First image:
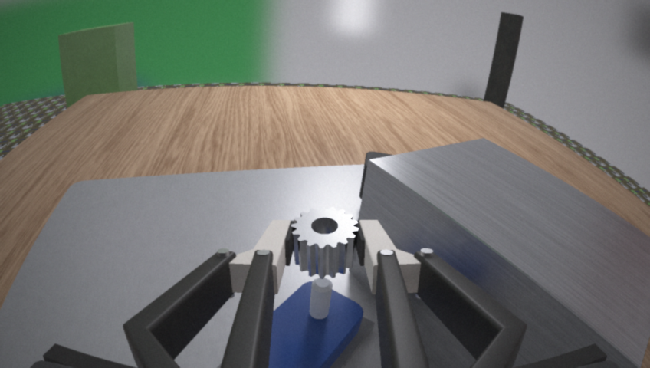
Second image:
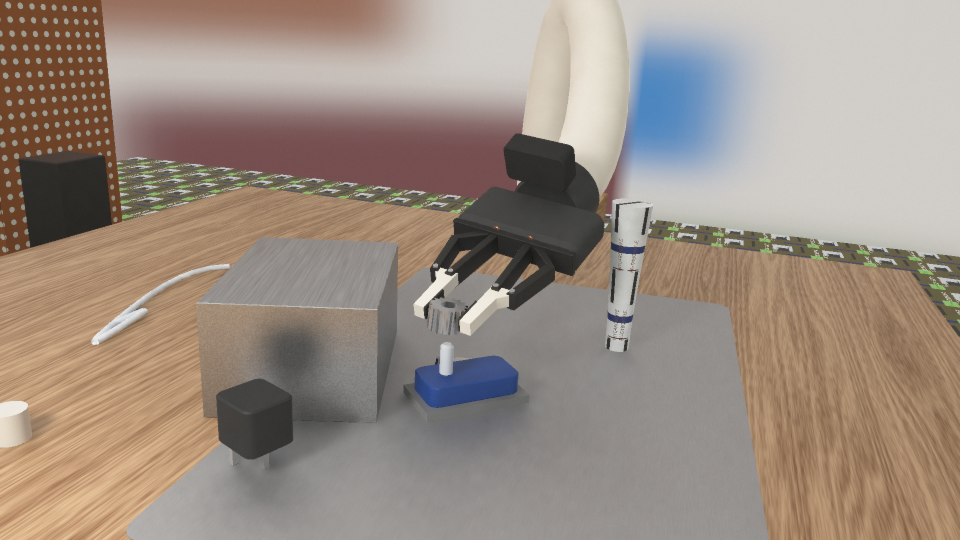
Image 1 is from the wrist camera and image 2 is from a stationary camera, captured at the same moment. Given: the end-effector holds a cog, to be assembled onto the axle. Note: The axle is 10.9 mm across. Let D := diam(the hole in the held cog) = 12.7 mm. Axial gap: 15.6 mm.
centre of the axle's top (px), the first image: [322, 282]
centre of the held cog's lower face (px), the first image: [324, 256]
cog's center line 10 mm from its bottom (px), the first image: [324, 241]
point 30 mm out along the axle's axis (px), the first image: [327, 238]
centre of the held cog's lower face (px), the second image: [445, 327]
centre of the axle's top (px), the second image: [447, 343]
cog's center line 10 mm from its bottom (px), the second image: [447, 315]
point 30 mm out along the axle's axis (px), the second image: [448, 309]
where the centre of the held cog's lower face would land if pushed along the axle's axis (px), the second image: [445, 345]
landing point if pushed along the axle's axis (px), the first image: [322, 277]
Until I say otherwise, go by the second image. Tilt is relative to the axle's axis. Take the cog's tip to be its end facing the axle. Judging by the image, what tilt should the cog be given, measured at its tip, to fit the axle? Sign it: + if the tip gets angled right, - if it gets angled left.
5°
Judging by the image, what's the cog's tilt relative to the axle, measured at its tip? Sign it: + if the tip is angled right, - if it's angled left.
-5°
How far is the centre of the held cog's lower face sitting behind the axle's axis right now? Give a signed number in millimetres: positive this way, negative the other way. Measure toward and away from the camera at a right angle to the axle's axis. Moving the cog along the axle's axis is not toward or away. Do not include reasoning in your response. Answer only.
-3.0
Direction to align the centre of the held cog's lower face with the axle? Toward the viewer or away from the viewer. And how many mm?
3.0 mm away
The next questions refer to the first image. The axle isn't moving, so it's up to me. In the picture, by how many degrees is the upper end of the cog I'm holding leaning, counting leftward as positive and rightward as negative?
5°
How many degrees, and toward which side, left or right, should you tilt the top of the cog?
5 degrees, right
